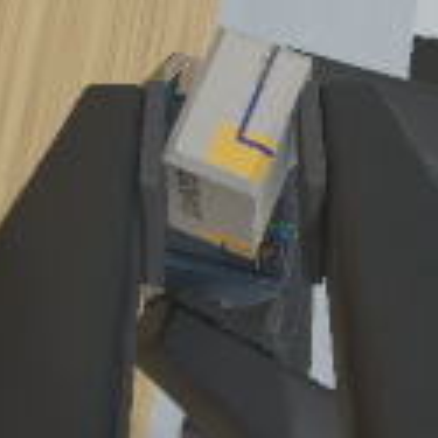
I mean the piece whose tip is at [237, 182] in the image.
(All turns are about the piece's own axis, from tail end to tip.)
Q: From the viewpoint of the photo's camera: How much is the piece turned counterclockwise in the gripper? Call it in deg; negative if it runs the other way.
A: -23
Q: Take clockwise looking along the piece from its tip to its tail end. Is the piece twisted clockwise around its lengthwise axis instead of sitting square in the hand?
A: No
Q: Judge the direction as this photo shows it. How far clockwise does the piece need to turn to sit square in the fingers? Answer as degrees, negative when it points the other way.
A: -23
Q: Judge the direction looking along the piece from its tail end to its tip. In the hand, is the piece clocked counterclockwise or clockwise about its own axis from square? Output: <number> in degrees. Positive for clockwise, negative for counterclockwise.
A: +23
